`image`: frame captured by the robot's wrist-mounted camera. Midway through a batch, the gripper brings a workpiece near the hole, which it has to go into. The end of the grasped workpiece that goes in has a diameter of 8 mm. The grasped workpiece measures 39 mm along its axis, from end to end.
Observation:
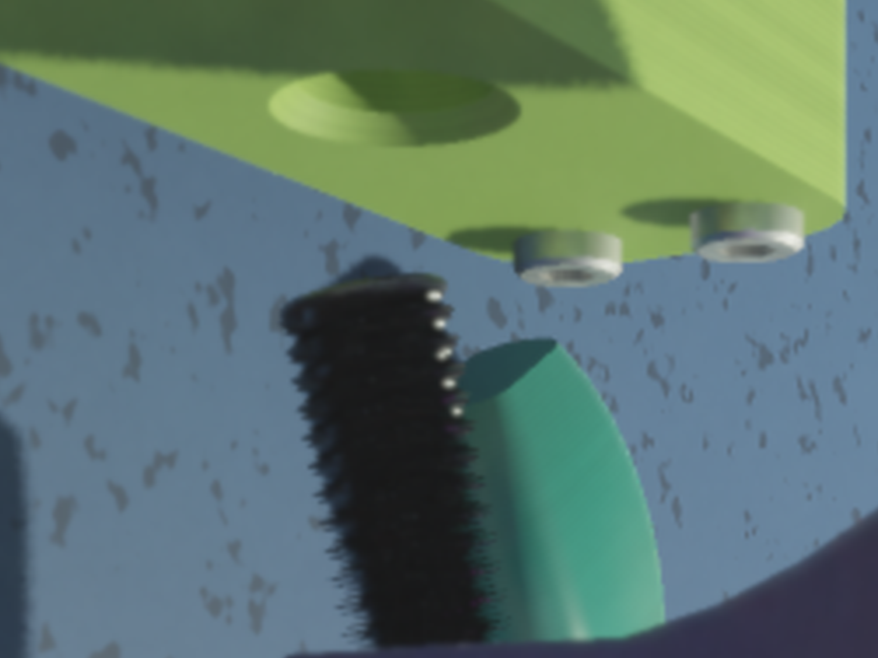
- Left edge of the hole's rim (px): (296, 108)
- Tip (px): (362, 293)
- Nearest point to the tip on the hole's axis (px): (395, 301)
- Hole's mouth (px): (395, 109)
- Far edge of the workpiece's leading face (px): (362, 307)
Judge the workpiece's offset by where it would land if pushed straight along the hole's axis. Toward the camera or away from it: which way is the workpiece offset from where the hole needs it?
Toward
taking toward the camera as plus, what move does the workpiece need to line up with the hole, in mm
-1.5 mm
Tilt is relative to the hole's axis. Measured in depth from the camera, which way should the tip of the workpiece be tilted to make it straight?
Away from the camera
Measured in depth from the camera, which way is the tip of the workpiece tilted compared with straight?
Toward the camera
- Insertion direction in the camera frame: [0.00, -1.00, 0.00]
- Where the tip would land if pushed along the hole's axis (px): (362, 99)
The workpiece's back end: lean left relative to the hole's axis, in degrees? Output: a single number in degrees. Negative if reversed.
-11
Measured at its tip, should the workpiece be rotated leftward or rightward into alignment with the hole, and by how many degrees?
Rightward, 11°
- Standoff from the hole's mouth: 8.7 mm
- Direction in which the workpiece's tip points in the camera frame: [-0.19, -0.98, -0.07]
